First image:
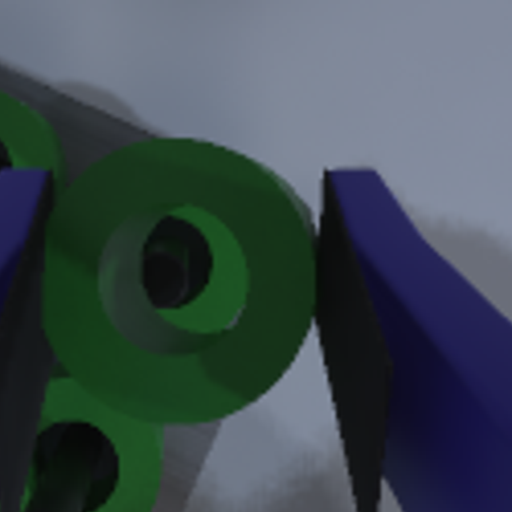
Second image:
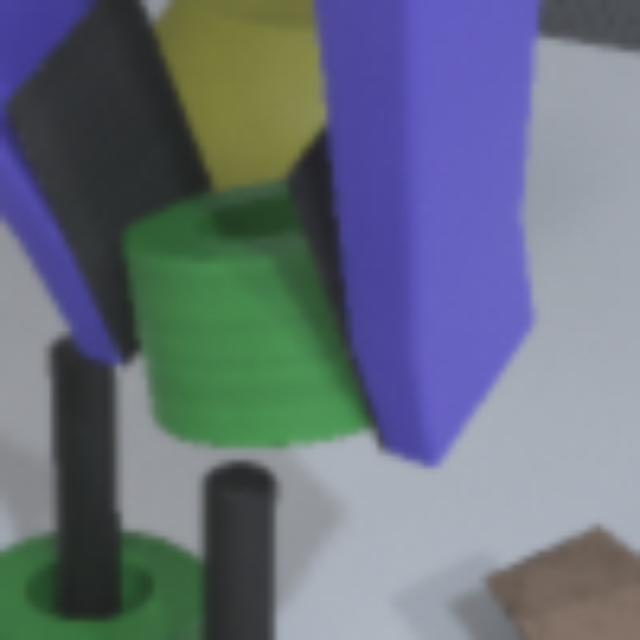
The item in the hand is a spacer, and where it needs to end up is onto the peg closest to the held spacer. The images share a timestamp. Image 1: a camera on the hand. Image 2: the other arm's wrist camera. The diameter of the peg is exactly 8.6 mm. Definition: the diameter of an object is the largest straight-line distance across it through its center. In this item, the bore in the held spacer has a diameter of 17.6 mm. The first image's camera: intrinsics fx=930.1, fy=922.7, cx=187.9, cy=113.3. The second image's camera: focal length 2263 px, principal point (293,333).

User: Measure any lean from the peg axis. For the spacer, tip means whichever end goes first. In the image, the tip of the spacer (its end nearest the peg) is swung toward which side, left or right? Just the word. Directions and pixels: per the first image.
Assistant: right
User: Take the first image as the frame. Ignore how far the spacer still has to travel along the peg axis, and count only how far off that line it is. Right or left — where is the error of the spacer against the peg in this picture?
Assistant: Right
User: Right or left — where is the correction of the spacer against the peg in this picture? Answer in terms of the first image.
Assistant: Left
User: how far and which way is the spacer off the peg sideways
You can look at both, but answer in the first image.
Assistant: 6.2 mm right
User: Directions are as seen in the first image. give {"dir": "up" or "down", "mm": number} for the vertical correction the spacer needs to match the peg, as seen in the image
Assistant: {"dir": "down", "mm": 2.8}
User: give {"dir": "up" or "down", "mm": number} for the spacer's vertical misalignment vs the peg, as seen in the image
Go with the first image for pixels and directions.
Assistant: {"dir": "up", "mm": 2.8}
